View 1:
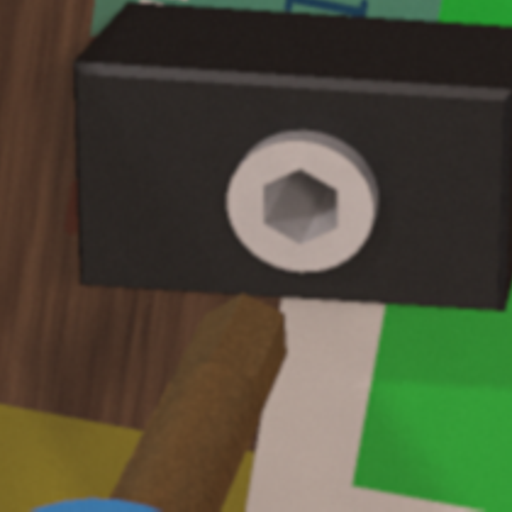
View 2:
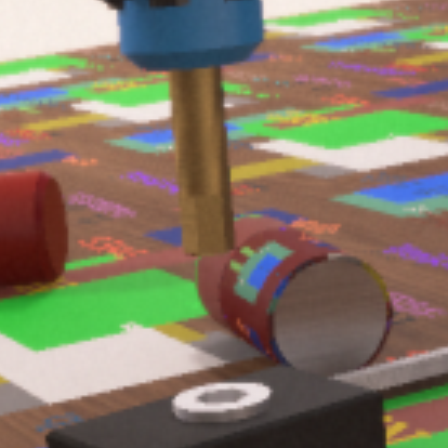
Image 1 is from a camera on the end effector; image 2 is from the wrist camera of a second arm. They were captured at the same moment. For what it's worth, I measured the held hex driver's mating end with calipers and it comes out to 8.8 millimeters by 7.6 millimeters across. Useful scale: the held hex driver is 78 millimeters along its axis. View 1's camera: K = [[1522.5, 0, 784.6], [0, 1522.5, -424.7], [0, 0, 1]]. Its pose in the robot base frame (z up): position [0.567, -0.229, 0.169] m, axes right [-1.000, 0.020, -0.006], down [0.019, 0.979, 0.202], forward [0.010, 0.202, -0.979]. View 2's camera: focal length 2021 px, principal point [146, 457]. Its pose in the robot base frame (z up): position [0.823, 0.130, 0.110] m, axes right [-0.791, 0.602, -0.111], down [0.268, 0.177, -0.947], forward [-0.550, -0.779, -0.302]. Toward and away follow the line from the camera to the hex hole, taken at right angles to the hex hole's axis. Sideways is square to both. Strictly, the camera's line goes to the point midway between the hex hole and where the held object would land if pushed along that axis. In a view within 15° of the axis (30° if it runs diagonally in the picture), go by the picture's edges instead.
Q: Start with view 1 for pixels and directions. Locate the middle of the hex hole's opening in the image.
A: [300, 206]

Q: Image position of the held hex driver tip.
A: [247, 331]

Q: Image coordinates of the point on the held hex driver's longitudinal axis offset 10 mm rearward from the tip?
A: [212, 405]

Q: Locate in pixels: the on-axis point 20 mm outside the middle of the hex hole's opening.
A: [236, 329]

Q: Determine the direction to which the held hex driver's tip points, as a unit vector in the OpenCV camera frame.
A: [-0.03, -0.19, 0.98]

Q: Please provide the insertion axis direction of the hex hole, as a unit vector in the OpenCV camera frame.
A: [0.01, -0.20, 0.98]

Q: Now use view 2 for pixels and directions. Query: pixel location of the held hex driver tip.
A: [209, 252]

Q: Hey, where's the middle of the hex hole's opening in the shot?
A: [221, 396]

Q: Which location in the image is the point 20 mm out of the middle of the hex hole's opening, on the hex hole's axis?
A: [209, 279]

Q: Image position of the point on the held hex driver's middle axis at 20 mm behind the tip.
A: [199, 130]

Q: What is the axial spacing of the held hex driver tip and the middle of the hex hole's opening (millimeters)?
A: 23.7

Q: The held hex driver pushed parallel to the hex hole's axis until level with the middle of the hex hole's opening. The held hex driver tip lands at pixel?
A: [224, 389]

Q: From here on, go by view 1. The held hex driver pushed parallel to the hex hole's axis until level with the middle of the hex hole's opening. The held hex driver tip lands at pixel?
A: [322, 184]

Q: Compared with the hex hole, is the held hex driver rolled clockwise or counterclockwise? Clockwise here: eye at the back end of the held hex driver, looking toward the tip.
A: counterclockwise

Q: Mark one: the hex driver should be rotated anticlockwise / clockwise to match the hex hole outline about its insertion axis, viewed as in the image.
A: clockwise

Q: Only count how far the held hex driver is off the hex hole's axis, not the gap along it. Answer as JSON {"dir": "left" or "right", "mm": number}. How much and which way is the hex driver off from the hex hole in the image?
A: {"dir": "right", "mm": 1.1}

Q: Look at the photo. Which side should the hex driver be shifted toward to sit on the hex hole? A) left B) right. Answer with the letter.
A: A

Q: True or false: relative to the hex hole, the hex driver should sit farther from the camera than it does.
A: True

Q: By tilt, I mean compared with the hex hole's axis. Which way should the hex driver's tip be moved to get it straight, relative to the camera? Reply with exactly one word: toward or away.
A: toward

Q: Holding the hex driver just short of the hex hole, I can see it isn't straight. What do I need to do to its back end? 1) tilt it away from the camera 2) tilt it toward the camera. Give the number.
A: 1

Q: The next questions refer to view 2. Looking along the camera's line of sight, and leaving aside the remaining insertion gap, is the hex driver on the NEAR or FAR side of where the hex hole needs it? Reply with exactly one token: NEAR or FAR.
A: FAR
